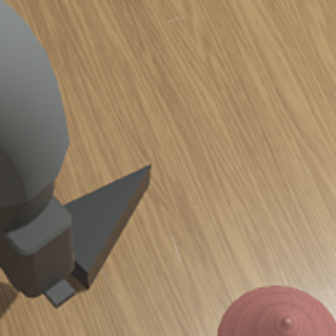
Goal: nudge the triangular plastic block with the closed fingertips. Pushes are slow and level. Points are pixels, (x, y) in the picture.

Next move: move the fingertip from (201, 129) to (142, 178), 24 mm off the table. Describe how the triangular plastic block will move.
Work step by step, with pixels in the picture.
In the picture, it goes mostly left.
The center of mass is at (90, 227). Projected to the push's height, it's at (90, 221).
The push's line passes through the center of mass.
Pushing left, through the center of mass, slides it with almost no turn.
Answer: It slides along with almost no turn.
